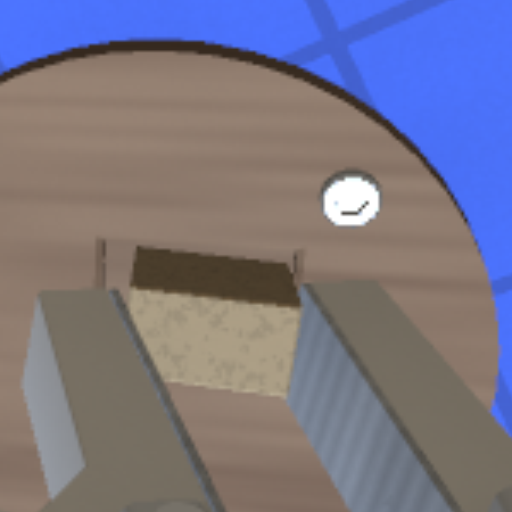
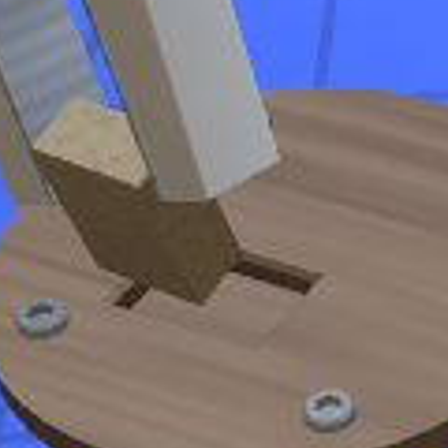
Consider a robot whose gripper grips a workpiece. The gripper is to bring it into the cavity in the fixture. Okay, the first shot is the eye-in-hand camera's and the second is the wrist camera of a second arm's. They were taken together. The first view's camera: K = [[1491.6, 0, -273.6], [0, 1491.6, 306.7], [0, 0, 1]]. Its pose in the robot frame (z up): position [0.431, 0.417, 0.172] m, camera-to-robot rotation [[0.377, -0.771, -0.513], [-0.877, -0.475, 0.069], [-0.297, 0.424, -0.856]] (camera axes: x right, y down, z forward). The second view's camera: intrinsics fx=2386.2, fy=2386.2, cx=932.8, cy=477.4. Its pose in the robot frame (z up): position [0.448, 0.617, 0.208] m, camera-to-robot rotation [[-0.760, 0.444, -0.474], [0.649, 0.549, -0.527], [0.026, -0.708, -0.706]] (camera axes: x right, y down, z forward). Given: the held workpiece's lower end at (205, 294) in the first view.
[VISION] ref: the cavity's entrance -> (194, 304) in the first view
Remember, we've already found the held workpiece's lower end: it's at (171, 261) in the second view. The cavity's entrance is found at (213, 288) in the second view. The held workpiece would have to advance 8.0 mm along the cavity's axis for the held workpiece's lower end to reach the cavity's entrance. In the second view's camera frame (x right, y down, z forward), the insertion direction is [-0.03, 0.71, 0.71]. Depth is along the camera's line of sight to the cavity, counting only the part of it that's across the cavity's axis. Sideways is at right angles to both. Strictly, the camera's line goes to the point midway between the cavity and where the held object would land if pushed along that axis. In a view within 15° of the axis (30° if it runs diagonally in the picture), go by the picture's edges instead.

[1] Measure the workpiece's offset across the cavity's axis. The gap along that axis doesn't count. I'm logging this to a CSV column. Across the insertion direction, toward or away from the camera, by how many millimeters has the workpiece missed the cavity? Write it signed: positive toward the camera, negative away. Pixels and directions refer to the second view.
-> 3.0

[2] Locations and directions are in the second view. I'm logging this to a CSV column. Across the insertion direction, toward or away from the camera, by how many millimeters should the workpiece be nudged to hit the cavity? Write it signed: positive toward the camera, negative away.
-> -3.0

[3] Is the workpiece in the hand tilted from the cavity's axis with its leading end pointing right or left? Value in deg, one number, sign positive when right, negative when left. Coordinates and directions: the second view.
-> 10

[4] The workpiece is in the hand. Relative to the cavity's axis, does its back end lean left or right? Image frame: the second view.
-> Left

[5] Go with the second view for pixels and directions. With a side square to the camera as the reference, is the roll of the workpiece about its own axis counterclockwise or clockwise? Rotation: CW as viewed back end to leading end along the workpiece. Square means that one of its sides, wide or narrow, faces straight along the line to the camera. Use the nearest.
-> Counterclockwise

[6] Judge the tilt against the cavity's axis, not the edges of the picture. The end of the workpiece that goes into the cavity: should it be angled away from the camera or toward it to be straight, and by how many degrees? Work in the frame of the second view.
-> Toward the camera, 9°

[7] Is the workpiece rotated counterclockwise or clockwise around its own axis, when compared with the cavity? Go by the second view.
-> Clockwise
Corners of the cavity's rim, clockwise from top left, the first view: (103, 242), (297, 253), (285, 366), (98, 351)
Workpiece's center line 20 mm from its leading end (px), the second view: (113, 156)
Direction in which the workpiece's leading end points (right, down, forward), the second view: [0.08, 0.55, 0.83]
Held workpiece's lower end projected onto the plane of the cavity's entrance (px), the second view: (184, 309)
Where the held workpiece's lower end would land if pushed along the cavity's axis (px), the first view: (206, 265)

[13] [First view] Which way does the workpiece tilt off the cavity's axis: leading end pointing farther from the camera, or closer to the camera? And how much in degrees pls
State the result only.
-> Farther, 13°

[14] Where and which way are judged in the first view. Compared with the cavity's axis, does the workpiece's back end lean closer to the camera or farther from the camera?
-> Closer

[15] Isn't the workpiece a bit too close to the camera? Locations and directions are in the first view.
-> Yes

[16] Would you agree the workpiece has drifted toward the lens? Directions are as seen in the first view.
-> Yes
